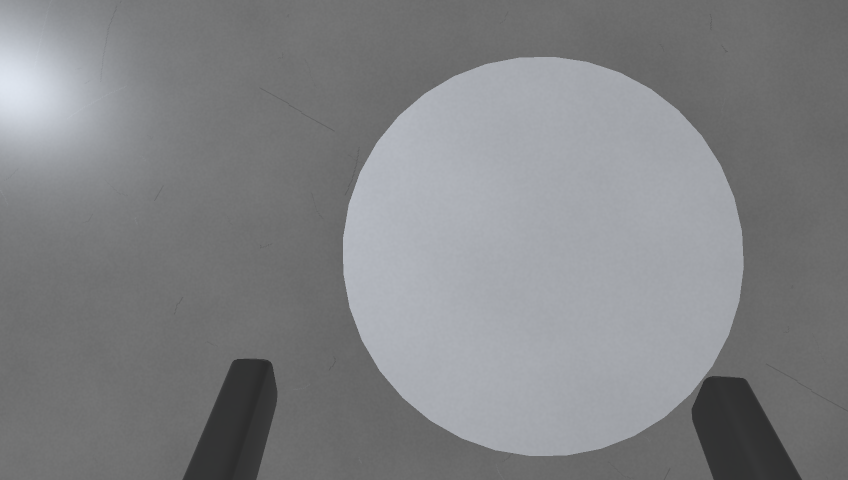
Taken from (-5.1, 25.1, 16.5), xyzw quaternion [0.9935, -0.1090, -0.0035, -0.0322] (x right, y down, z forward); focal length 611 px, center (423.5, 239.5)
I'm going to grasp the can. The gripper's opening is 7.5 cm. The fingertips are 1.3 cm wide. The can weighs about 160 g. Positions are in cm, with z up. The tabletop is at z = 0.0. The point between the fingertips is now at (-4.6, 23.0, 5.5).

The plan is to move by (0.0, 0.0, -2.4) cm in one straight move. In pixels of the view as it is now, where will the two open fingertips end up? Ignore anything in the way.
(303, 361) and (650, 374)

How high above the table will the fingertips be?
3.1 cm

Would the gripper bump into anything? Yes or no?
Yes

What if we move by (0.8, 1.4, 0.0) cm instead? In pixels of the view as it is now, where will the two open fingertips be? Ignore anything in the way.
(301, 295) and (721, 310)

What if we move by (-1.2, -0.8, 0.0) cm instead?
(219, 438) and (643, 455)

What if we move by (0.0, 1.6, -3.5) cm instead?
(299, 290) and (615, 301)

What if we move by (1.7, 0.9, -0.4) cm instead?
(359, 307) and (763, 321)

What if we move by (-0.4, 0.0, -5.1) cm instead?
(309, 350) and (596, 361)
